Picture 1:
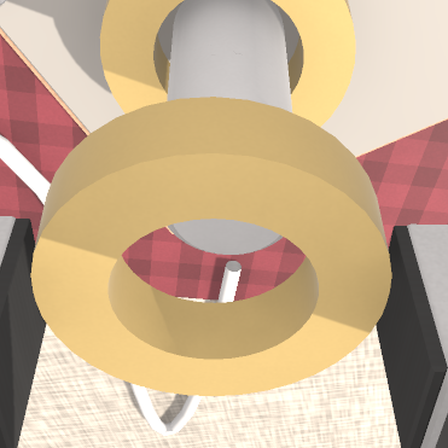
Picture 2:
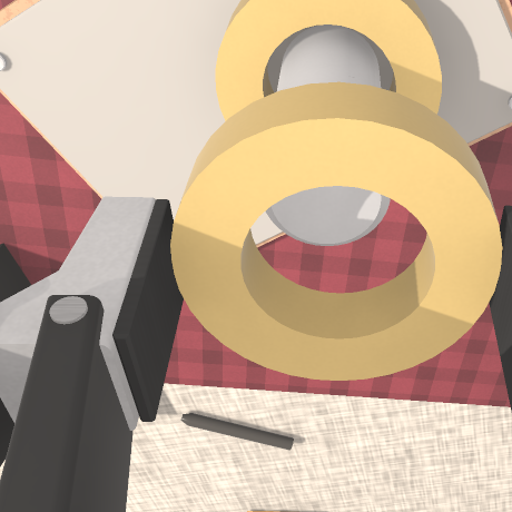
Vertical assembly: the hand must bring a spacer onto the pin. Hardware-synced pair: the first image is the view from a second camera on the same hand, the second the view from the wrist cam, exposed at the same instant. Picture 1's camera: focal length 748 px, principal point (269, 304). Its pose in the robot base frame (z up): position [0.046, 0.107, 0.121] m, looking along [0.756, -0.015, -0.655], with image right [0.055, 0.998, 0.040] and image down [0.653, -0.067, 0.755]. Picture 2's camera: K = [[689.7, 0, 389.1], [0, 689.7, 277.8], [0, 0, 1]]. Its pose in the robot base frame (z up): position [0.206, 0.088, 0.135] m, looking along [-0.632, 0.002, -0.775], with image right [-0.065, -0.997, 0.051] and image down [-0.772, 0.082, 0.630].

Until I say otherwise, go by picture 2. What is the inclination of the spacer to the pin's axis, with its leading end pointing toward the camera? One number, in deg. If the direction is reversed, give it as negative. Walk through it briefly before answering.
If it were straight, the spacer would be seen about 35° from end-on
It's seen about 35° from end-on
Its back end leans 35 - 35 = 0°
=> 0
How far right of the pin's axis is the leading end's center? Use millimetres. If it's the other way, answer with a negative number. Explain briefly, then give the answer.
Leading end at (339, 225), pin at (325, 199)
Gap along the axis ≈ 7.5 mm
Pushed straight on, it lands at (340, 202)
Its miss has a component of 14.4 px right
Scale that way ≈ 5.23 px/mm
Offset = 14.4 / 5.23 = 2.8 mm
=> +2.8
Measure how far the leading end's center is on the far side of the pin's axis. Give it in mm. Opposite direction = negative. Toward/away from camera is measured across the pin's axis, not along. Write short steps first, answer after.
Picture 2: leading end at (339, 225), pin at (325, 199)
Picture 1: leading end at (214, 238), pin at (230, 212)
Let g be the gap along the axis, d the offset away from picture 2's camera, and s the offset to the right in picture 2
s ≈ 2.8 mm
In picture 2 it looks 4.6 mm out along the axis: 0.54 g + 0.84 d - 0.02 s = 4.6
In picture 1 it looks 4.4 mm out along the axis: 0.67 g - 0.74 d - 0.04 s = 4.4
Solving: g = 7.5 mm, d = 0.7 mm
=> +0.7
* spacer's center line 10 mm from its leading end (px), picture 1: (214, 282)
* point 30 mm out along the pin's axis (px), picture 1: (231, 347)
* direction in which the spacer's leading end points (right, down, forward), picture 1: [-0.05, -0.75, 0.65]
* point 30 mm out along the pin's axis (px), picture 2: (321, 302)
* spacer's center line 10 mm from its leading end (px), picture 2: (339, 258)
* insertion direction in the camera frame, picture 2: [-0.05, -0.63, 0.77]
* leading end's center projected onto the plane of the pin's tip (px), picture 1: (214, 208)
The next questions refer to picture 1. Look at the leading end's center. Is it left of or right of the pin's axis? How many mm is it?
left, 2.7 mm
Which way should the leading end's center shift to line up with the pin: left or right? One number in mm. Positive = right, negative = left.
+2.7
